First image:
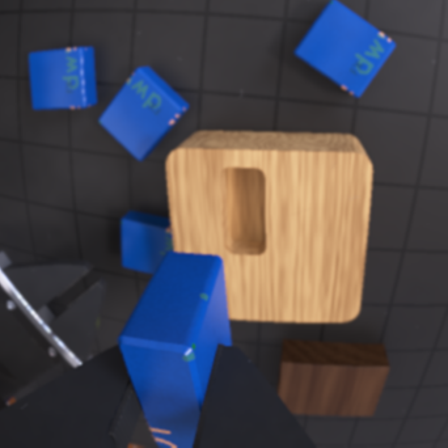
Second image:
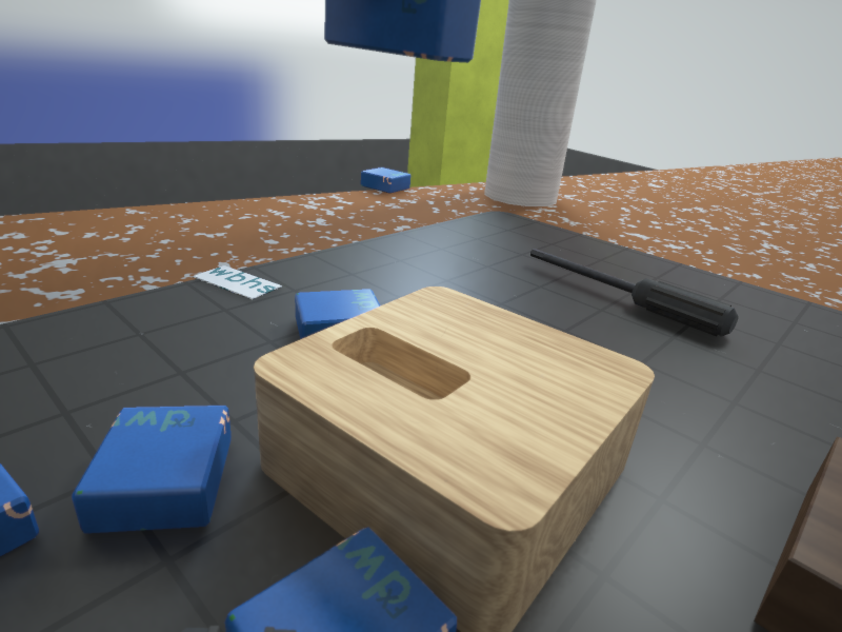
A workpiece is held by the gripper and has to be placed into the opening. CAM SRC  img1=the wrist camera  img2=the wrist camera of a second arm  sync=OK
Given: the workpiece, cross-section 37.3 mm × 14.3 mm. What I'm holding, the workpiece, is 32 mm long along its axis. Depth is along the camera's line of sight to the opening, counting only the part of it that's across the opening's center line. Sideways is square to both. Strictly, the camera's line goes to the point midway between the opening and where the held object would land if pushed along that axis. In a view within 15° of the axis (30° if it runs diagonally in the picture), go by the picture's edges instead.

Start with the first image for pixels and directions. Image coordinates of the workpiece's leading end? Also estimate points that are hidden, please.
(201, 311)
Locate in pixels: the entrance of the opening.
(243, 213)
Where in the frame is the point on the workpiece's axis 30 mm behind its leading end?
(171, 402)
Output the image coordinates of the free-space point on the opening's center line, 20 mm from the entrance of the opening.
(236, 233)
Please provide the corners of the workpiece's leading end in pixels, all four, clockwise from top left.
(169, 252), (219, 256), (230, 360), (187, 355)
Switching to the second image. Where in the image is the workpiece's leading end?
(395, 53)
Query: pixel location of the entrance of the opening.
(399, 359)
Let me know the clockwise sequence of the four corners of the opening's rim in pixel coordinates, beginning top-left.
(325, 344), (370, 324), (477, 375), (435, 404)
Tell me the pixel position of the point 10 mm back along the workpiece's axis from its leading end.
(399, 5)
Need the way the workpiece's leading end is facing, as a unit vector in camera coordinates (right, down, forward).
[-0.11, 0.88, 0.47]
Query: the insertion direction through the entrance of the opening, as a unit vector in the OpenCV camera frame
[-0.08, 0.89, 0.44]
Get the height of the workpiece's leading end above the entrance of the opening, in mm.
82 mm
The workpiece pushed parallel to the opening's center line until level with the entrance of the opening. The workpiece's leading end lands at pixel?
(379, 348)
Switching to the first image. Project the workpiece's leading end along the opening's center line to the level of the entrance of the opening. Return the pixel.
(244, 195)
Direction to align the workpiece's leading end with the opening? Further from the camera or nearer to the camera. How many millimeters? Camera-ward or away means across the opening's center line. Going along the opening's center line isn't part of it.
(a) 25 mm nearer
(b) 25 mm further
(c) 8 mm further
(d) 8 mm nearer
c
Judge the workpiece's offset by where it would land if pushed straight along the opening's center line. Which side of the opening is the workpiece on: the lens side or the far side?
the lens side
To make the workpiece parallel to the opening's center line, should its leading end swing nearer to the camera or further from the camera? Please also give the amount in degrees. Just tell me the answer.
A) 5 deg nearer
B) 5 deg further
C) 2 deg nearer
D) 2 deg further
D
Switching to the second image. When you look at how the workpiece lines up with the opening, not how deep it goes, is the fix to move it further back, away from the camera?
No
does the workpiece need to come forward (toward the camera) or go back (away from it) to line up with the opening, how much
forward, 6 mm
